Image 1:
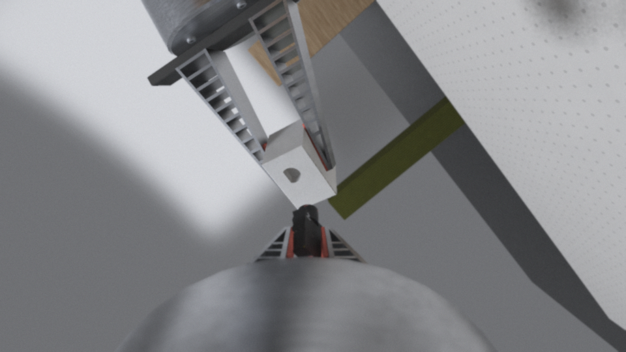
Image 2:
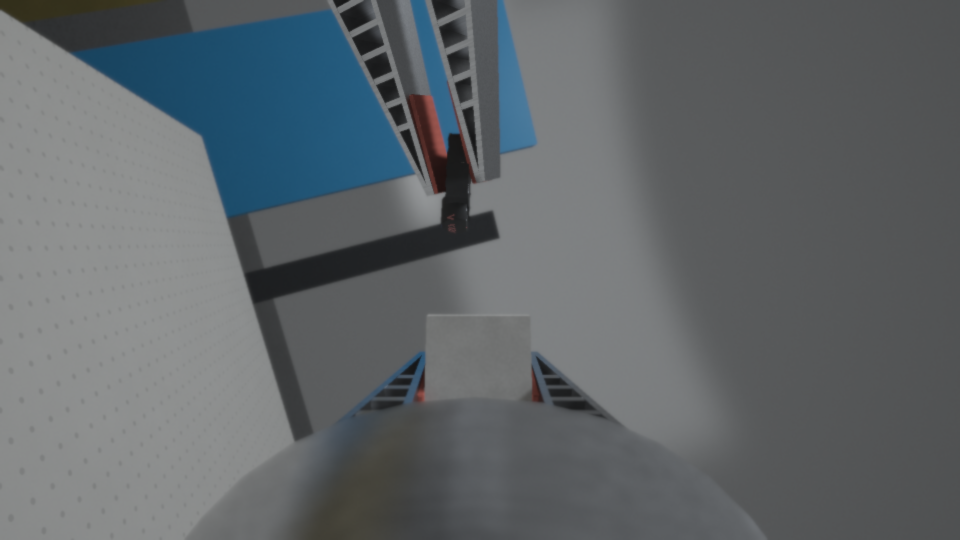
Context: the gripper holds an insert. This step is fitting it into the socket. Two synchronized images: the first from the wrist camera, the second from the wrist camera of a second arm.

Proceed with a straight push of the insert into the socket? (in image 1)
No. Tilt the insert's rear end 2.5° to the left and 6.0° toward the viewer, pivoting on its tip. Move the insert 10.1 mm to the left and 1.1 mm away from the viewer. Then push it straight in.
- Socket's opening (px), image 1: [291, 175]
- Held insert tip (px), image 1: [307, 210]
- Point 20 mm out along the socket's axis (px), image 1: [288, 198]
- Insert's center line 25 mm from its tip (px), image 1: [307, 254]
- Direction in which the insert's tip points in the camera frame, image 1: [-0.01, -0.68, 0.74]
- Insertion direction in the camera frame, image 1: [0.02, -0.60, 0.80]
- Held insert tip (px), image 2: [457, 226]
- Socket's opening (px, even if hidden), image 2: [486, 320]
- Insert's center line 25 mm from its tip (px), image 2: [460, 154]
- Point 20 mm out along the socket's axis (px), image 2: [486, 252]
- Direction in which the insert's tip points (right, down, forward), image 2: [-0.03, 0.94, -0.33]
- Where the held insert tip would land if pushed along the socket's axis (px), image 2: [456, 323]
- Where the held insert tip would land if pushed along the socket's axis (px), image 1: [309, 175]
